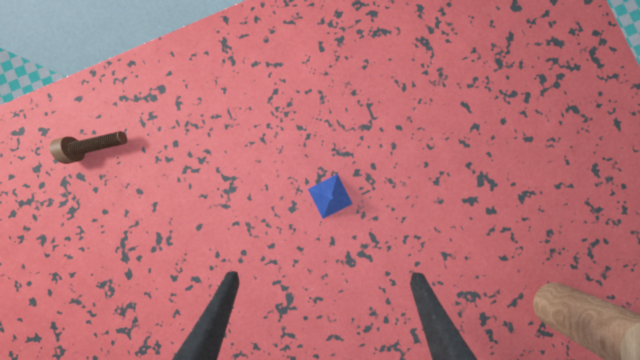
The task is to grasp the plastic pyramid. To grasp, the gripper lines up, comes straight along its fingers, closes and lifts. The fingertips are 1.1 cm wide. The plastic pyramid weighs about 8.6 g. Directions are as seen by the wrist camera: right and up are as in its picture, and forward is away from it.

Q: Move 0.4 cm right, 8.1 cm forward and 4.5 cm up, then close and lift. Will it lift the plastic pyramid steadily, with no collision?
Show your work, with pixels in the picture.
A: Open fingertips: (272, 187) and (381, 187)
Their height above the table: 2.1 cm
Way in: clear.
The fingers overlap it by 1.1 cm from their tips.
They meet a corner or a slope.
That's too steep for friction to hold.
Answer: No.

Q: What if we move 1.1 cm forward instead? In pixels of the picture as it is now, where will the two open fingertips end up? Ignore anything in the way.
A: (244, 270) and (404, 271)

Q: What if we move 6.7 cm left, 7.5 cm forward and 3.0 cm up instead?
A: (183, 206) and (294, 207)
